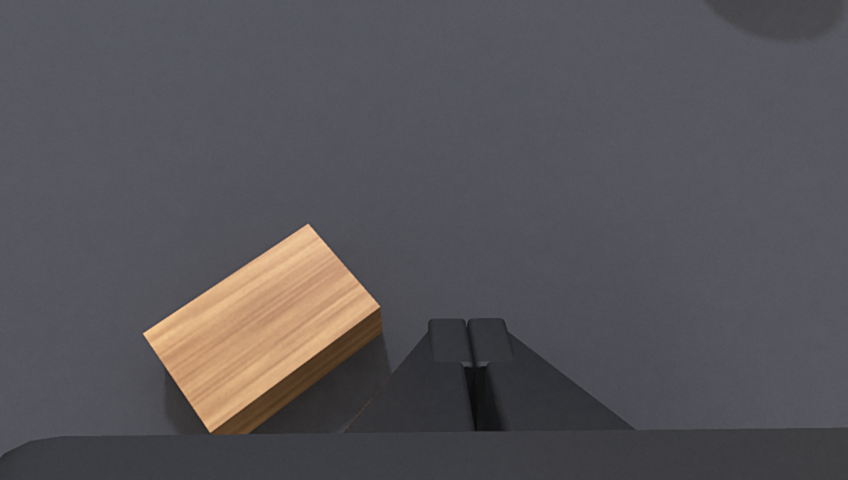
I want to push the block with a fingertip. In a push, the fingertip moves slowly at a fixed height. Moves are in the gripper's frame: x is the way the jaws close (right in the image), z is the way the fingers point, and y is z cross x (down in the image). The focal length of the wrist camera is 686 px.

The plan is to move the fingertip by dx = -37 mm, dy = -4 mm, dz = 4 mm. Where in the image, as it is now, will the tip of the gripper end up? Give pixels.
(263, 329)

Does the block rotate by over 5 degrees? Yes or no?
Yes

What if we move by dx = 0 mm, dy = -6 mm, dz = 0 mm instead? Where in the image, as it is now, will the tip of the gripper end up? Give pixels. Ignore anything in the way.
(466, 326)
